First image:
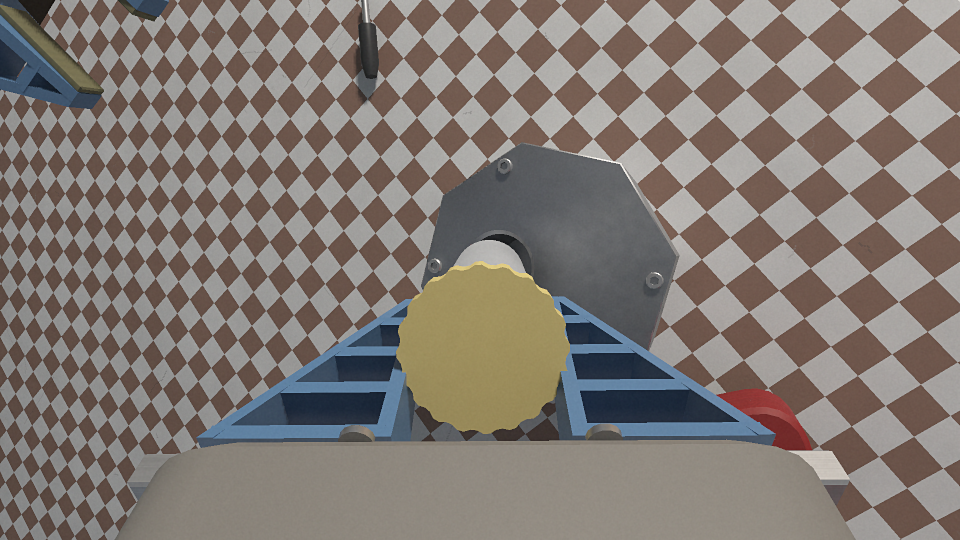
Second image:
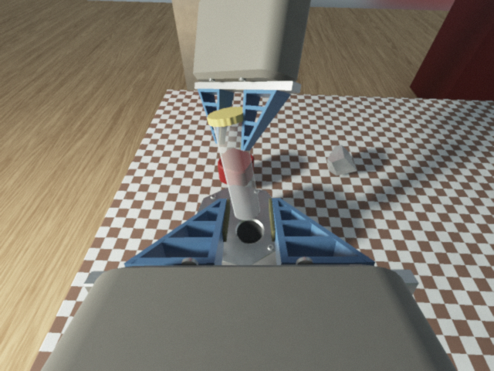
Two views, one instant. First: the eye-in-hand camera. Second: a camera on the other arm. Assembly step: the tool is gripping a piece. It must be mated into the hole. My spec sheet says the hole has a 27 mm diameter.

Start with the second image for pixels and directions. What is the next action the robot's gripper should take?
Swing the piece's back end 11 degrees to the right and 17 degrees nearer to the camera, pivoting on its tip. Move the piece 2.9 mm to the right and 4.8 mm nearer to the camera. Then push it straight in.
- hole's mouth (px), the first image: (498, 267)
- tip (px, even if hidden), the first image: (489, 274)
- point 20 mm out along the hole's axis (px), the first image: (480, 268)
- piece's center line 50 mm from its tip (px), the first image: (486, 301)
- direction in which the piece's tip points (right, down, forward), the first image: [0.03, -0.13, 0.99]
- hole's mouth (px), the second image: (249, 230)
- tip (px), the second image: (247, 212)
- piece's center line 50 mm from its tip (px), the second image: (238, 166)
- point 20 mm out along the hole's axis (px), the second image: (250, 220)
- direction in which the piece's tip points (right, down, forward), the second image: [0.17, 0.84, 0.51]
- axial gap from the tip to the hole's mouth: 25.1 mm
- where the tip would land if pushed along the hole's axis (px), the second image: (247, 226)
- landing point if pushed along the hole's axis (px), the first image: (510, 271)
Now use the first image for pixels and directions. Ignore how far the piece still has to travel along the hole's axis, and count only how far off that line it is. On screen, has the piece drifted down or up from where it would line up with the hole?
Down
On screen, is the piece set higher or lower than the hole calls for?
lower
